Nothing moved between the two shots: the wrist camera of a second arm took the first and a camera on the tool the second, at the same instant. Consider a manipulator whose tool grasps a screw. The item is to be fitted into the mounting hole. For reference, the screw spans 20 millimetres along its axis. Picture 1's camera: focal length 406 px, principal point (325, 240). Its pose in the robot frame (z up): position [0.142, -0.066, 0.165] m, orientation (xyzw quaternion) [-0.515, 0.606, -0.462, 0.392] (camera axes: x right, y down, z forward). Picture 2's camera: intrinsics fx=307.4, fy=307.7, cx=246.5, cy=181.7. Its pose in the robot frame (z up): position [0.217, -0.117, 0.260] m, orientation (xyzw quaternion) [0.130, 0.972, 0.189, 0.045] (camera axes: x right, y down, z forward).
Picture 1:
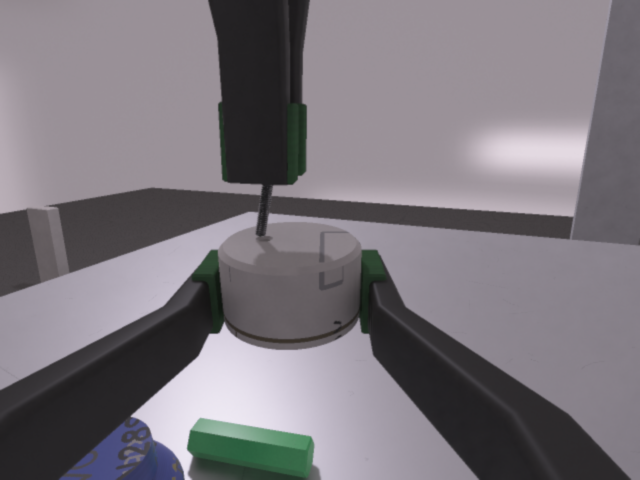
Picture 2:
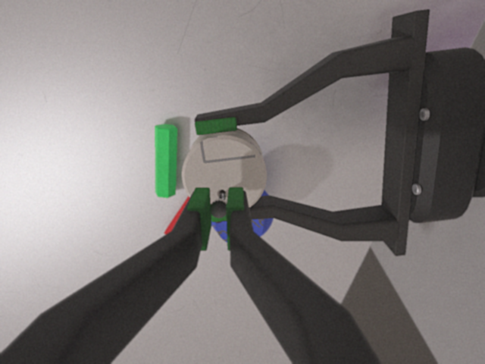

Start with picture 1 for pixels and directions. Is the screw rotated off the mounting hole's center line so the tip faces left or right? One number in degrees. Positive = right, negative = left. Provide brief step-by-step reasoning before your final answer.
Tip at (260, 235)
10 mm back along its center line: (265, 198)
If it were straight, that would be at (258, 198)
The difference has a component of 7.4 px right
At about 3.95 px/mm, that's 7.4 / 3.95 = 1.9 mm
Its back end leans asin(1.9 / 10) = 11° that way, so its tip points left
Answer: -11
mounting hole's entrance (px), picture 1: (264, 238)
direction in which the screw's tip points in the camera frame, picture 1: [-0.19, 0.92, 0.33]
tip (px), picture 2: (222, 196)
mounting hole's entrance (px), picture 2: (222, 193)
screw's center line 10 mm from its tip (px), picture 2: (220, 202)
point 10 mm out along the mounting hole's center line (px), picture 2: (221, 203)
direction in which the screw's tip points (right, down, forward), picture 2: [-0.01, -0.19, 0.98]
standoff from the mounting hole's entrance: 1.0 mm
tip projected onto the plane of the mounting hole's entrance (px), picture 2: (222, 195)
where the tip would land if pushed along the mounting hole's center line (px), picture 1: (260, 238)
